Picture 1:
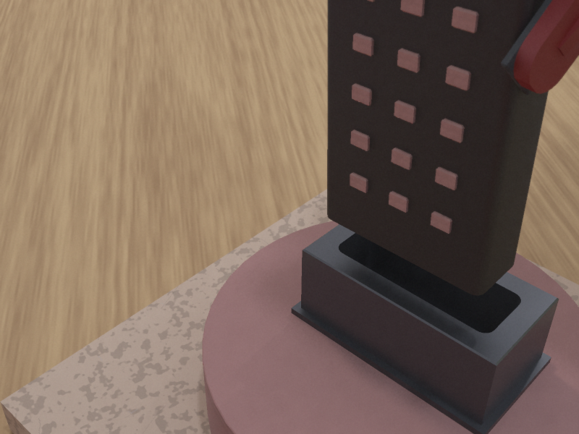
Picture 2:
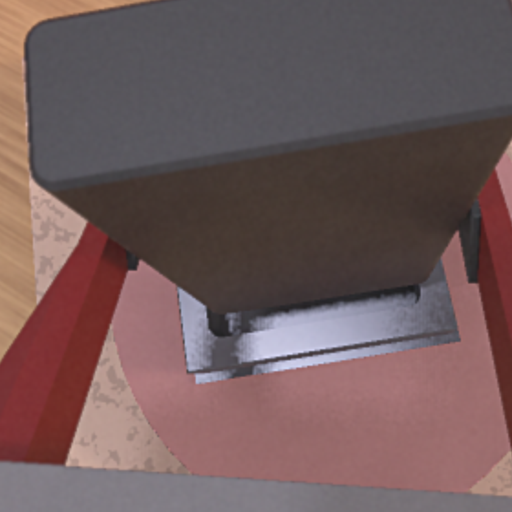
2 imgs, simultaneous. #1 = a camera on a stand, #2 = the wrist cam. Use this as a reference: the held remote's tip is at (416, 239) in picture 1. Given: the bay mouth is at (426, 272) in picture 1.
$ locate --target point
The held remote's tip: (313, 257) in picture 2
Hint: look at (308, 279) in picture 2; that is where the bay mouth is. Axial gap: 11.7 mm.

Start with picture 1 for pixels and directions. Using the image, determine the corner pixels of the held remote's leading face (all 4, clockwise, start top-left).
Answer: (327, 217), (365, 191), (513, 263), (477, 297)
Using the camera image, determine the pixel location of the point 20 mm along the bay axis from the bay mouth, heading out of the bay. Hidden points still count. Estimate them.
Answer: (435, 212)
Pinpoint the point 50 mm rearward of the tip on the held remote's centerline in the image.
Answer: (433, 58)
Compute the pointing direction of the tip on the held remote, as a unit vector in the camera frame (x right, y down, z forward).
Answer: [0.03, 0.79, 0.61]
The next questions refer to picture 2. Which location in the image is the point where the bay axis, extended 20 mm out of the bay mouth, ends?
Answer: (302, 270)
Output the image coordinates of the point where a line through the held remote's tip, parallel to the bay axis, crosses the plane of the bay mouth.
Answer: (316, 263)
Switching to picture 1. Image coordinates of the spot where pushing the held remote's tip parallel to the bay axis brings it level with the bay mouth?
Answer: (411, 273)
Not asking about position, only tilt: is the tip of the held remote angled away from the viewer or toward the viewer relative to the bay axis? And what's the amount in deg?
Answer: 0°
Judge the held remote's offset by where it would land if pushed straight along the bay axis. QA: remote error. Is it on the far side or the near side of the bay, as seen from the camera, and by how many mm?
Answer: Near side, 1.5 mm
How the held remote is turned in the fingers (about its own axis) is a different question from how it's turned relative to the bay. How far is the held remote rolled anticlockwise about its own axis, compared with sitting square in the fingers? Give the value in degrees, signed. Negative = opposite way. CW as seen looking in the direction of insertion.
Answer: 11
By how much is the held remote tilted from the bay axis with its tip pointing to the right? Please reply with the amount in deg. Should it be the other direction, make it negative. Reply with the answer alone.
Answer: 2
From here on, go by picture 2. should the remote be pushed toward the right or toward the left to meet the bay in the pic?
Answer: toward the left
